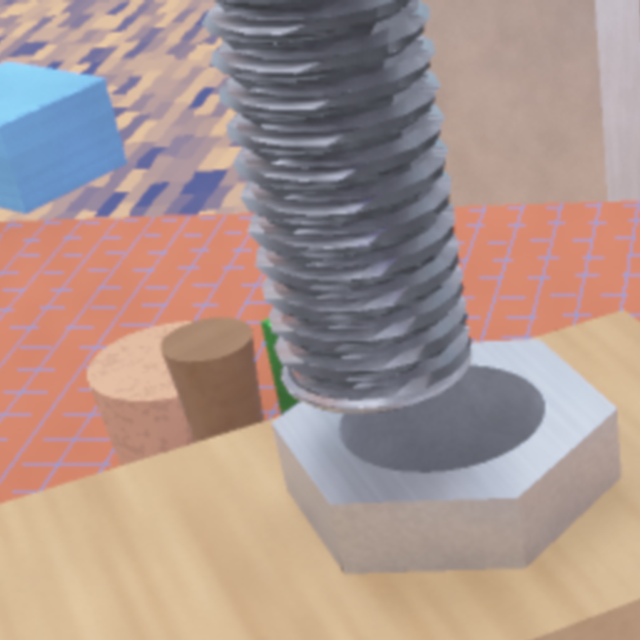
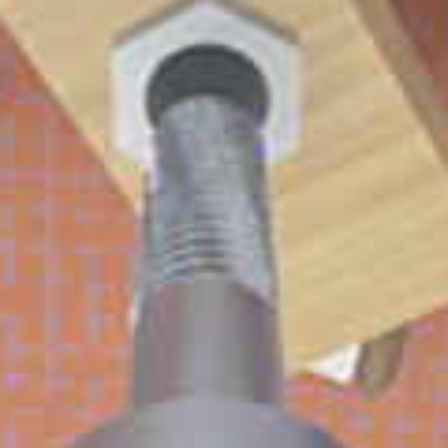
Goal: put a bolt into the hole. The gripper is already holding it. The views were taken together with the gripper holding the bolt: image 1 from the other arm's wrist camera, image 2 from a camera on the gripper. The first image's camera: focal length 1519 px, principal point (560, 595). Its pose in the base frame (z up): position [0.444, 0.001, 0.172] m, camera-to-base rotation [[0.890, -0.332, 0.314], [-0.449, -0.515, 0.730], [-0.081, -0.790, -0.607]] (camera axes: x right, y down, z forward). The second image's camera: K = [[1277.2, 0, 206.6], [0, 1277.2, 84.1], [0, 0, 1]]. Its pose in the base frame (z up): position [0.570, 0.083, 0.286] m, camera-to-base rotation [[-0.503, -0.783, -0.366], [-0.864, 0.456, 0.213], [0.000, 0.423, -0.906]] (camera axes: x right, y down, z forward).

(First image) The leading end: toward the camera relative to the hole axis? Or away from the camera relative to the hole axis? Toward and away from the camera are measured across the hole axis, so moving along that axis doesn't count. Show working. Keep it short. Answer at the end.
The first image: leading end at (378, 368), hole at (442, 415)
The second image: leading end at (207, 148), hole at (207, 101)
Let g be the gap along the axis, d the offset away from the first image's camera, and s the offset to the right in the first image
s ≈ -5.7 mm
In the first image it looks 5.6 mm out along the axis: 0.86 g + 0.5 d + 0.01 s = 5.6
In the second image it looks 0.0 mm across the axis (right is positive): -0.98 d - 0.21 s = 0.0
Solving: g = 5.9 mm, d = 1.2 mm
Final answer: Away

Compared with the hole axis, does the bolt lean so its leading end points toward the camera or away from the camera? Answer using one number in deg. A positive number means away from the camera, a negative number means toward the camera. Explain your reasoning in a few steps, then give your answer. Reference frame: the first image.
If it were straight, the bolt would be seen about 62° from end-on
It's seen about 62° from end-on
Its back end leans 62 - 62 = 0°
Final answer: 0
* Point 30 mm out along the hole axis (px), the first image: (400, 133)
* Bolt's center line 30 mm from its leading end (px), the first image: (327, 74)
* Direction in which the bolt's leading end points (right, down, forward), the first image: [0.08, 0.79, 0.61]
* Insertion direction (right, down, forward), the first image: [0.08, 0.79, 0.61]
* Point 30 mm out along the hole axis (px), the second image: (207, 189)
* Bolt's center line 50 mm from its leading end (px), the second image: (207, 326)
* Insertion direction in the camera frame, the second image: [0.00, -0.42, 0.91]
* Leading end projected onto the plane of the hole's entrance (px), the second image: (207, 132)
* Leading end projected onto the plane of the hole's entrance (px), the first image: (387, 418)
